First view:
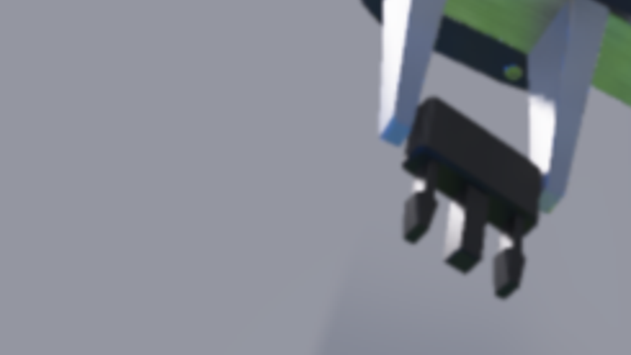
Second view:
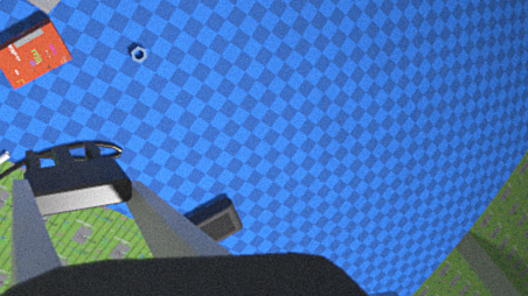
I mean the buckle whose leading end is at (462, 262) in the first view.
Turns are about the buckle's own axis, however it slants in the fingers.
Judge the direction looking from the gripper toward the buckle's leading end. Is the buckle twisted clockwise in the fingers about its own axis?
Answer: No
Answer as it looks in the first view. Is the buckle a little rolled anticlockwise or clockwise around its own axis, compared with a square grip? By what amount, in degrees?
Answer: 10° clockwise
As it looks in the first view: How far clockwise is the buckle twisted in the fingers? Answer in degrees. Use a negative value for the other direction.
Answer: 10
